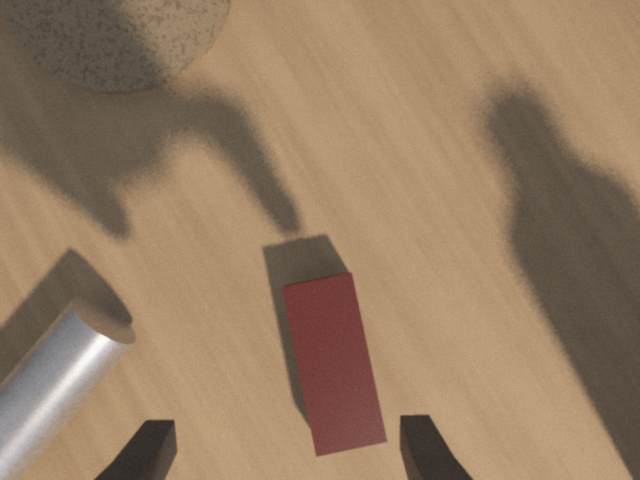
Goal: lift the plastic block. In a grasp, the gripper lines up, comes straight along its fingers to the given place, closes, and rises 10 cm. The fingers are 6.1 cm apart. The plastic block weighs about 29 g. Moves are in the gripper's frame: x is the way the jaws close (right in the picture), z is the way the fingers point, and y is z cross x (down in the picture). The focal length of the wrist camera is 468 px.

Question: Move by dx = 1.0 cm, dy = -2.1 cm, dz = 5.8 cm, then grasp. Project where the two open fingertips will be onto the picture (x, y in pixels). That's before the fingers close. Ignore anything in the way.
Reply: (242, 293) and (401, 289)

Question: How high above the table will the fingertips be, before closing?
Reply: 1.8 cm

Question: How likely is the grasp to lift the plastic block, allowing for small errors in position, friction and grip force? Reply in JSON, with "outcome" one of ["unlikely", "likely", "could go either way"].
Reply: {"outcome": "could go either way"}
